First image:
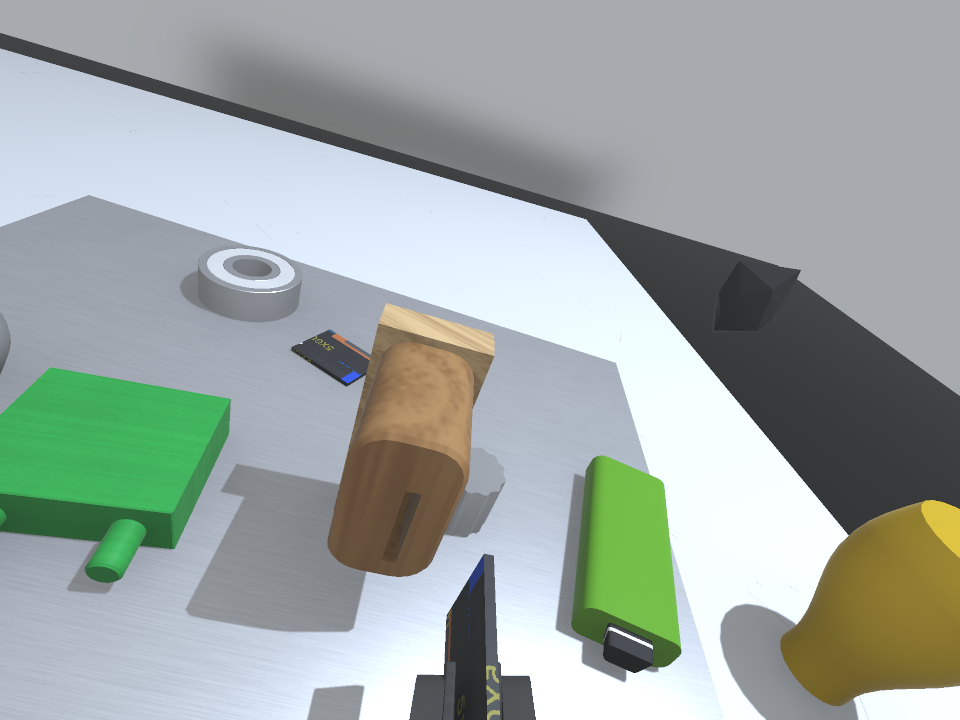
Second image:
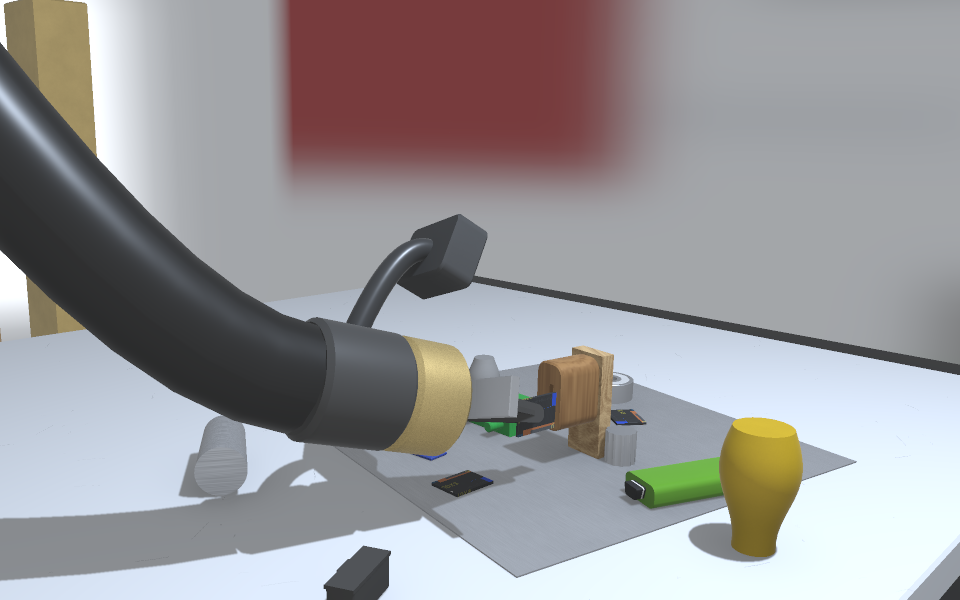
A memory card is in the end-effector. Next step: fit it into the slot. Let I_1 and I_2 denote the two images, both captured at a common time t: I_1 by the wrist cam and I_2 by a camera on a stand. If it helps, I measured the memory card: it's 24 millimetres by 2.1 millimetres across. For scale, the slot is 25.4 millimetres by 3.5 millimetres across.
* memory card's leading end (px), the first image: x=468, y=586
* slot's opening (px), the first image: x=400, y=529
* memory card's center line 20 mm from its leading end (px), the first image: x=467, y=693
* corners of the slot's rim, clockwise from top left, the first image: x=405, y=491, x=421, y=494, x=395, y=562, x=381, y=559
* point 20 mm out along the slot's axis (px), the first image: x=384, y=617
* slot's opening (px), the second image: x=550, y=402
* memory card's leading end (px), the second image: x=554, y=409
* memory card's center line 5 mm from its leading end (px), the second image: x=548, y=411
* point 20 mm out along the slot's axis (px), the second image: x=528, y=407
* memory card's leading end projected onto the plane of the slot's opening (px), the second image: x=567, y=406
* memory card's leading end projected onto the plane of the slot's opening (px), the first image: x=470, y=539
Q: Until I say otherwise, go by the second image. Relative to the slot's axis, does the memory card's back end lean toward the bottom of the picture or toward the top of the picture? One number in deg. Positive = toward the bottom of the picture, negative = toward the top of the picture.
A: 1
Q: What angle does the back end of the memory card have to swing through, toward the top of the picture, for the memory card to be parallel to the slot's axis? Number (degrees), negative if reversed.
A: 1
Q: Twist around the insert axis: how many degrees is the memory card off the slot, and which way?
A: 2°, clockwise
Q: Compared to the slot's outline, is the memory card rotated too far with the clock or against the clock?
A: with
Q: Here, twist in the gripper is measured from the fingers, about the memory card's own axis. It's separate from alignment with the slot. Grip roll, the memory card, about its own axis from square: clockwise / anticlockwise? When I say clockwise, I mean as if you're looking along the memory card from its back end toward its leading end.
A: clockwise
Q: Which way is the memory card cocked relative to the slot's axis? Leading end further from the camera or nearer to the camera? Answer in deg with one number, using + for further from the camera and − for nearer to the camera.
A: 2
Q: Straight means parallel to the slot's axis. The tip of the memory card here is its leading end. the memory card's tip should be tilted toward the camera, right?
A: yes
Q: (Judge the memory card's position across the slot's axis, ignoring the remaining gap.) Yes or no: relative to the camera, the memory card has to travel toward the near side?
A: No
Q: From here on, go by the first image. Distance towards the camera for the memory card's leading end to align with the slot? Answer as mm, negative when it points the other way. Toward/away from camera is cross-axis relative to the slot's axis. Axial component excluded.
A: 1.5
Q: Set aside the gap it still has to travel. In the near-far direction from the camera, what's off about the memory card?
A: It's too far from the camera.
